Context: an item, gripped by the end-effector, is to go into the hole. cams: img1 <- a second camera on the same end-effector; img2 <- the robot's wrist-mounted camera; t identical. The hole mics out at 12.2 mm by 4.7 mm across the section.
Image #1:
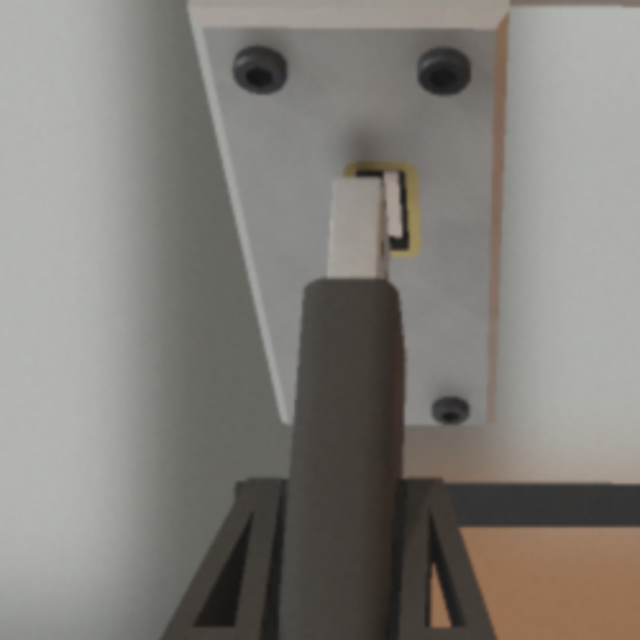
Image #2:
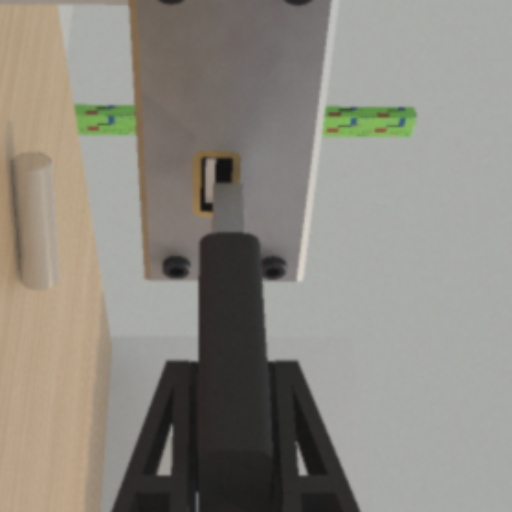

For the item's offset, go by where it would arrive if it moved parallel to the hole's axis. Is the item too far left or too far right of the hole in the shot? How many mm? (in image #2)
Right, 2 mm
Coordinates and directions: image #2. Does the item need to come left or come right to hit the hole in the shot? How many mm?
Left, 2 mm
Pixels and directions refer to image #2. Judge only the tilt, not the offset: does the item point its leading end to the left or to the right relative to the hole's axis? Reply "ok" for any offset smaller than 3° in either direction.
ok
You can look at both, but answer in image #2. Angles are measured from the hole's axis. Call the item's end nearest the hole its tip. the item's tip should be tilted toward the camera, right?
yes
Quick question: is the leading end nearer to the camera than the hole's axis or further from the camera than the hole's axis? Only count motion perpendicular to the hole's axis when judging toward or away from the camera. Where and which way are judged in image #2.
Further
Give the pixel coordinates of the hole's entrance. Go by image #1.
(383, 211)
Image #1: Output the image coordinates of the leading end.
(363, 213)
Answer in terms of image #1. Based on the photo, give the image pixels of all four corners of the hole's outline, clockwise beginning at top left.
(355, 169), (405, 169), (410, 250), (363, 250)
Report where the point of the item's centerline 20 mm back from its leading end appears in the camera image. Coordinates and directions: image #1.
(353, 401)
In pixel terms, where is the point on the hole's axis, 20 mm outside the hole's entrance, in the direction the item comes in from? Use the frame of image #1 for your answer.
(374, 382)
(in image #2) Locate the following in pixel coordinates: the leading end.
(227, 211)
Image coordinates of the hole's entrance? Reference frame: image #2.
(216, 185)
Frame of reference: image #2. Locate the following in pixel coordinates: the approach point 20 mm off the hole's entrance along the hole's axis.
(217, 296)
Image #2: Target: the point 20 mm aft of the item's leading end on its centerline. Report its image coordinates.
(230, 317)
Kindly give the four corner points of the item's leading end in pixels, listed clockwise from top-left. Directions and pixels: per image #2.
(212, 181), (243, 181), (241, 239), (212, 239)
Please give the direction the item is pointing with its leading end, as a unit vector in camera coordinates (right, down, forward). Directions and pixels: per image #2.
[0.00, -0.61, 0.80]
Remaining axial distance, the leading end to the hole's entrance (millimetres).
3 mm
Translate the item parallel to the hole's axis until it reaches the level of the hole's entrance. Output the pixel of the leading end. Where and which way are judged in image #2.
(227, 198)
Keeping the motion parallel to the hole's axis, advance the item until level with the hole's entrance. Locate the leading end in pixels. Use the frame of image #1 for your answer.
(364, 192)
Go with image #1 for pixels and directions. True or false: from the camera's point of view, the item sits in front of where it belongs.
True
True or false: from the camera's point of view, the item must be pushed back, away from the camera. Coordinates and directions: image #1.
True
